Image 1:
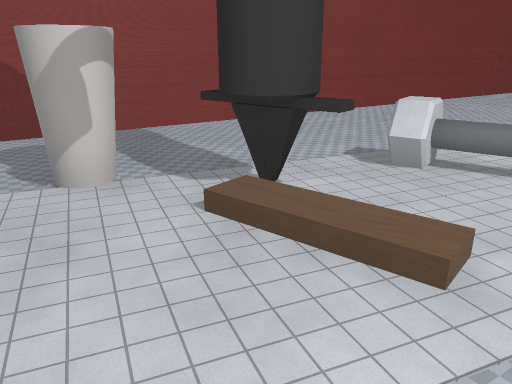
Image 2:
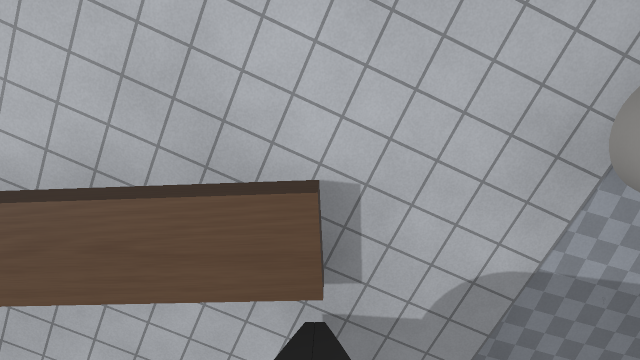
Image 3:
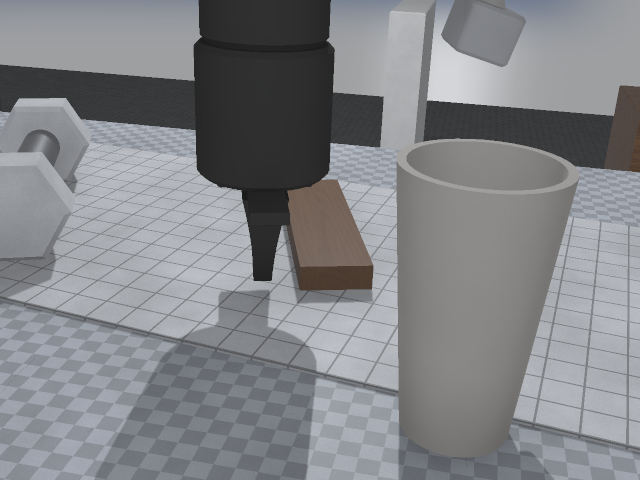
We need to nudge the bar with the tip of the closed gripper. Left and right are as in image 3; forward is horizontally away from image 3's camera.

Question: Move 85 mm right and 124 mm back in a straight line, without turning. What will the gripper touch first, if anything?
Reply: The cup
